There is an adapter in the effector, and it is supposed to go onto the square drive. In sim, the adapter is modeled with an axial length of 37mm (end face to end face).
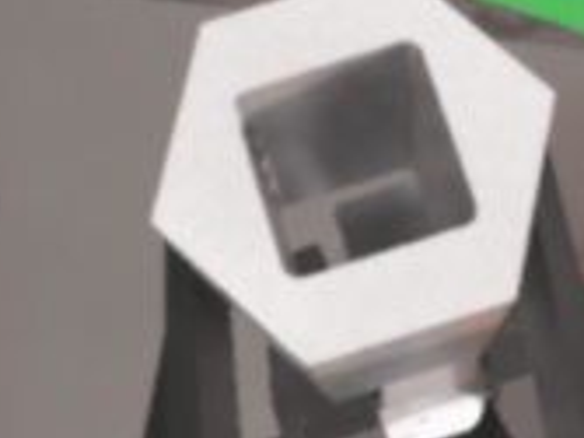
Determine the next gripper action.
Tilt the adapter's back end 6° further from the camera, pivoting on its leading end. Shift the adapter 5 mm to the right and 1 mm further from the camera. Then slide it straight on.

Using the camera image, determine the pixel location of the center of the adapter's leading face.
(366, 254)

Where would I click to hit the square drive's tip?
(416, 246)

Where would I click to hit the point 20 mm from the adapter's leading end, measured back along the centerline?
(360, 210)

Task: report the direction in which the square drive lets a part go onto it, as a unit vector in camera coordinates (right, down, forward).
[0.05, 0.34, 0.94]

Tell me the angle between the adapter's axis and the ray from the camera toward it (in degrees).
10°

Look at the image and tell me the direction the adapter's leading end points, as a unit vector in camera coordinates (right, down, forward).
[0.06, 0.24, 0.97]

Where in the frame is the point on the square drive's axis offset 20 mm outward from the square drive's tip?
(421, 175)

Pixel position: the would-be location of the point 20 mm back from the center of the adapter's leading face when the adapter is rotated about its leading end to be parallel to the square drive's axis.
(361, 183)

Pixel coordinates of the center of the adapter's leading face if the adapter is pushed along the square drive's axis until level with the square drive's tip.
(367, 260)
